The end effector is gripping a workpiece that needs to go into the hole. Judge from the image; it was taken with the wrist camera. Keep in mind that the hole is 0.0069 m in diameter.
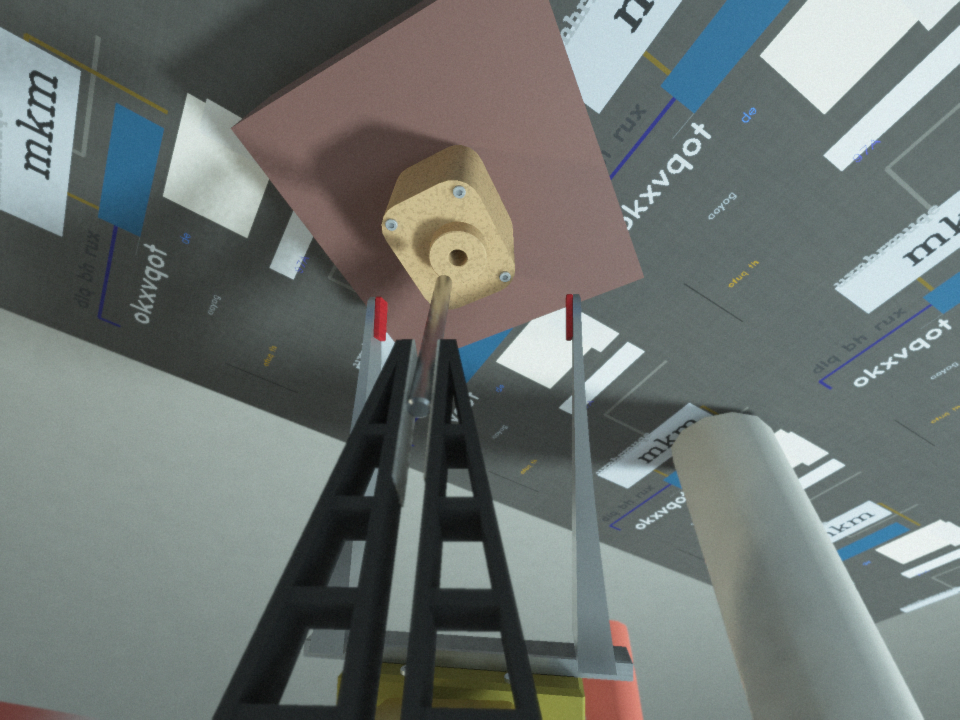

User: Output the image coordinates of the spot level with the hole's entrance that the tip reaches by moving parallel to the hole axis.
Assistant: (446, 265)

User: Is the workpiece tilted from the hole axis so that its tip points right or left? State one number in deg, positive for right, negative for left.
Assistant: 1.2

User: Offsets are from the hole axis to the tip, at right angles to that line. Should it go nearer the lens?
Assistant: Yes

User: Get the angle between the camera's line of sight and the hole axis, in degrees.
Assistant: 29.6

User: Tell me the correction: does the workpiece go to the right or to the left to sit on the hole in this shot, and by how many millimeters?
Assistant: To the right, 3.8 millimeters

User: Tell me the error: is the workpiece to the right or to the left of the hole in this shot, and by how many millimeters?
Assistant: To the left, 3.8 millimeters

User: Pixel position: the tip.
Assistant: (444, 281)

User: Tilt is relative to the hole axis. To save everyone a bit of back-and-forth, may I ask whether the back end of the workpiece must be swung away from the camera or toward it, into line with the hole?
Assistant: Away

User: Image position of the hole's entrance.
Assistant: (457, 258)
